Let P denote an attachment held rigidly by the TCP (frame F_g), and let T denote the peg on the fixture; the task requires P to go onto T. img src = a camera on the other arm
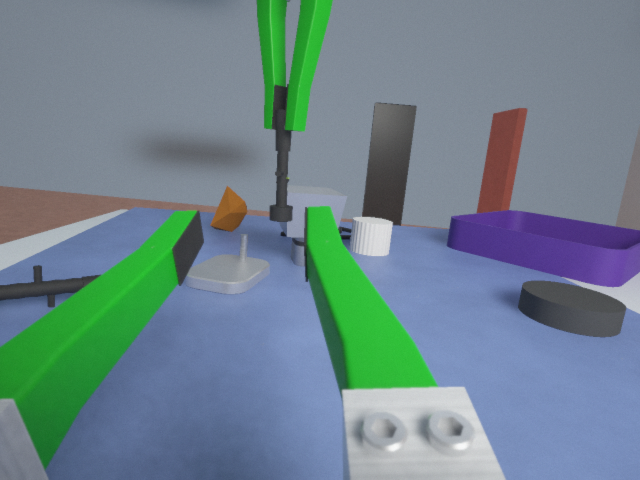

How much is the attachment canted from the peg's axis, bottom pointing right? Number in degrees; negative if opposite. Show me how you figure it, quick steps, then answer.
Bottom at (280, 220)
50 mm back along its center line: (283, 144)
If it were straight, that would be at (286, 145)
The difference has a component of 3.2 px left
At about 1.53 px/mm, that's 3.2 / 1.53 = 2.1 mm
Its back end leans asin(2.1 / 50) = 2° that way, so its bottom points right
Final answer: +2
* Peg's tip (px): (244, 234)
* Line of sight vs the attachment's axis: 80 deg
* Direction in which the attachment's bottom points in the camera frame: [-0.04, 0.98, 0.20]
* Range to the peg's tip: 29.6 cm
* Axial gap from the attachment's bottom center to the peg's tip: 13.6 mm
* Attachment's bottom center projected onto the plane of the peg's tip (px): (279, 239)
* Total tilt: 2 deg
